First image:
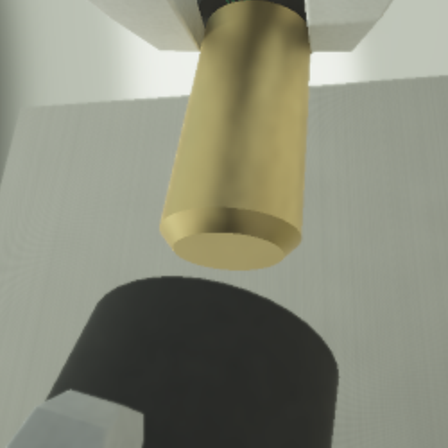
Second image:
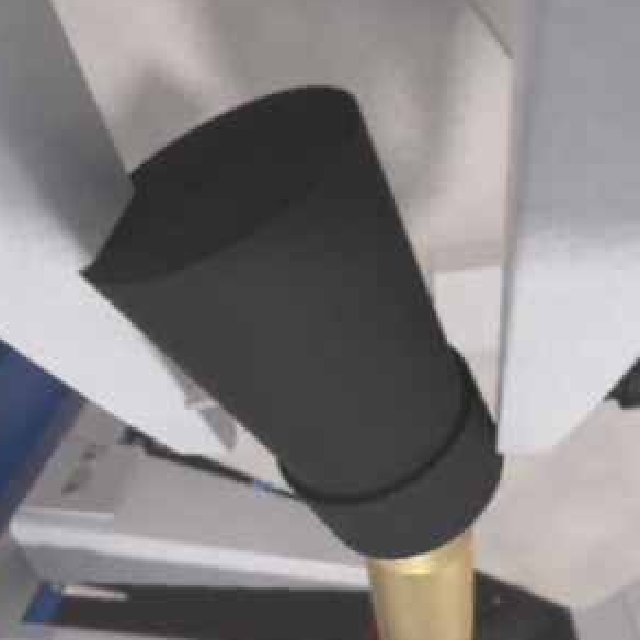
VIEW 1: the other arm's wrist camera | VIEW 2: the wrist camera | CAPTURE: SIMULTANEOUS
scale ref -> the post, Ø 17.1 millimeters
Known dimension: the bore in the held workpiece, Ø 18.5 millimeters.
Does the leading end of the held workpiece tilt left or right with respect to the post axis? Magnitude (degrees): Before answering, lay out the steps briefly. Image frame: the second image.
Leading end at x=411, y=471
30 mm back along its center line: x=306, y=314
If it were straight, that would be at x=393, y=282
The difference has a component of 89.2 px left
At about 9.52 px/mm, that's 89.2 / 9.52 = 9.4 mm
Its back end leans asin(9.4 / 30) = 18° that way, so its leading end points right
Answer: 18 degrees right
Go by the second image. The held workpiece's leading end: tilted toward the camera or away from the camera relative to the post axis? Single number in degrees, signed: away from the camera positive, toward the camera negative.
5
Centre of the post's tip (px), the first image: x=228, y=253
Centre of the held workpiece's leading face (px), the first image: x=214, y=353
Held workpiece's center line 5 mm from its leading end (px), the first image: x=197, y=407
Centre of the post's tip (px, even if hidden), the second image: x=415, y=517
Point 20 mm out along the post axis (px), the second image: x=406, y=419
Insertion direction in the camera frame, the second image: [0.04, 0.74, 0.68]
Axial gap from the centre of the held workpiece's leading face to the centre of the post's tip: 10.2 mm
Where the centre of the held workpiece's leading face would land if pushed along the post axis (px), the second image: x=415, y=517
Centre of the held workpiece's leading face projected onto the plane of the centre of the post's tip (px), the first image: x=228, y=252
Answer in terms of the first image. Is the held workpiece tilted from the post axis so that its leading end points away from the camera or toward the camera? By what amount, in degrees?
16 degrees away
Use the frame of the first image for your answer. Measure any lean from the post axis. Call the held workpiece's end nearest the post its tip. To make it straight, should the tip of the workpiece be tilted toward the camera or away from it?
The tip should be tilted 16° toward the camera.
